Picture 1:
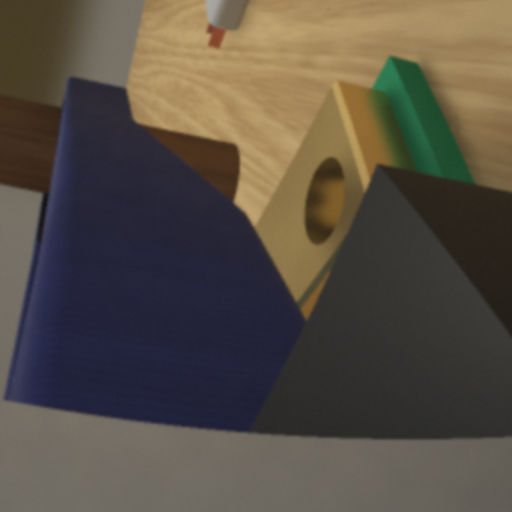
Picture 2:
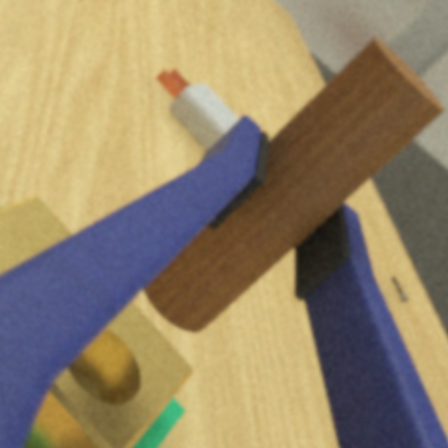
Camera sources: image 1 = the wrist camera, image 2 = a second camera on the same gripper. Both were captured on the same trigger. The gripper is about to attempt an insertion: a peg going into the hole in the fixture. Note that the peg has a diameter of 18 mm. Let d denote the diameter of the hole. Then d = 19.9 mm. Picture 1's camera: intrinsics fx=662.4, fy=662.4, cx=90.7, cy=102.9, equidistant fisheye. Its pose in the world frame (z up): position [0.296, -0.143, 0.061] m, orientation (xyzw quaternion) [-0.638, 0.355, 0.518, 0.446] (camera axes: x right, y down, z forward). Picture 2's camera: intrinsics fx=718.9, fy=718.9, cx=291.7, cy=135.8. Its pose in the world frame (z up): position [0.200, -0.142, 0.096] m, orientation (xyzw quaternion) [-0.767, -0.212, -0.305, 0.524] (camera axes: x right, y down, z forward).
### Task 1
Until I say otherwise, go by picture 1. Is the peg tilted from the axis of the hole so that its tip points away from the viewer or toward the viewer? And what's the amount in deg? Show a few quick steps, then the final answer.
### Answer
If it were straight, the peg would be seen about 73° from end-on
It's seen about 73° from end-on
Its rear end leans 73 - 73 = 0°
So: 0°
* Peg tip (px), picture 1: [225, 184]
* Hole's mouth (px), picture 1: [323, 200]
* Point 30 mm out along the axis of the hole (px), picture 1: [196, 177]
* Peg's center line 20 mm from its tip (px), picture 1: [133, 166]
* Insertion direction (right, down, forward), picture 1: [0.98, 0.20, 0.07]
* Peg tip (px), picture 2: [175, 294]
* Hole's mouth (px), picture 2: [103, 362]
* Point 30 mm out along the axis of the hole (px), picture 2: [196, 272]
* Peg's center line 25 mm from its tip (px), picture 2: [260, 214]
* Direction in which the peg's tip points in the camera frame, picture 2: [-0.69, 0.67, 0.26]
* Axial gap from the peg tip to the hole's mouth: 23.7 mm
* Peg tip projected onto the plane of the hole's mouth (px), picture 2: [101, 364]
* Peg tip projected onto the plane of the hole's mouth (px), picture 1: [324, 203]
